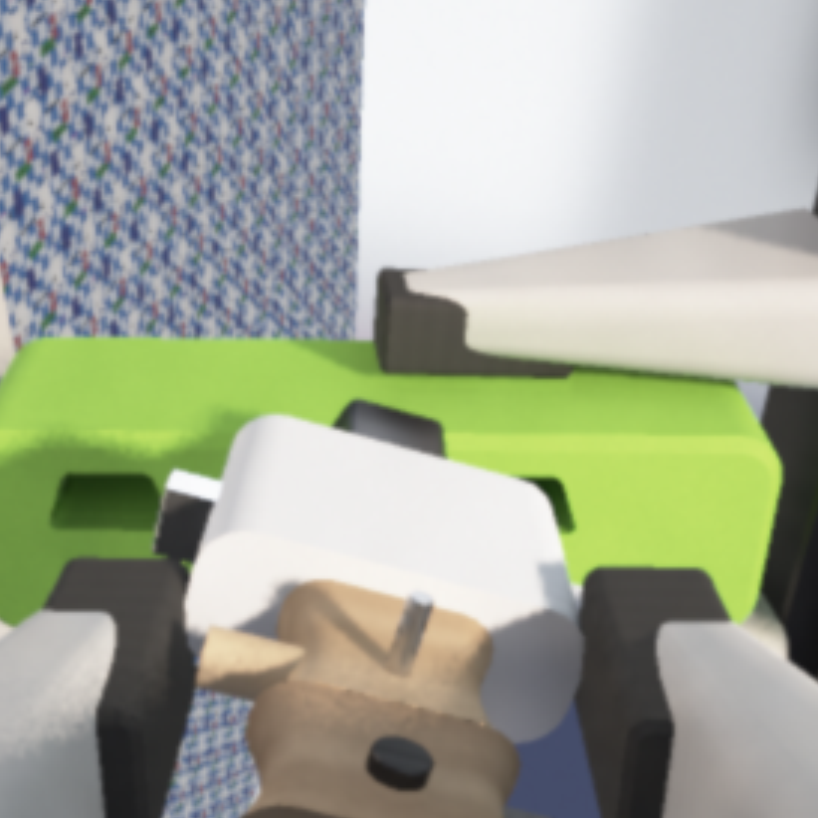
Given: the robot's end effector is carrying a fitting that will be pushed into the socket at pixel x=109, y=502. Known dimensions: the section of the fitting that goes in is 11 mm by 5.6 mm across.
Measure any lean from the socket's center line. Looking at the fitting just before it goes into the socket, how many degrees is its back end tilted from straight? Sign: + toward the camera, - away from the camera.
+6°
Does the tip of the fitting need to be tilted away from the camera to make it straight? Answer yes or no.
no
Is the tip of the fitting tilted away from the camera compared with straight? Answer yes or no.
yes
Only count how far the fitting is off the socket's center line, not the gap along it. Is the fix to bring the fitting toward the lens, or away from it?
Away from the lens, 14.5 mm.
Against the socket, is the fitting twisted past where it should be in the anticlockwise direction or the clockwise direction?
clockwise
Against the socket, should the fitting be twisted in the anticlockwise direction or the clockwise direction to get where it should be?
anticlockwise
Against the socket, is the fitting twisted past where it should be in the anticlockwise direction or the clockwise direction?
clockwise
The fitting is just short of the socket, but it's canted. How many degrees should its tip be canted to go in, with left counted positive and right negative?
+2°
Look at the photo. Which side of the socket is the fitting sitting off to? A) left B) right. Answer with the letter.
B
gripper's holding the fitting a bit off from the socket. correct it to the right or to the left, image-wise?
to the left
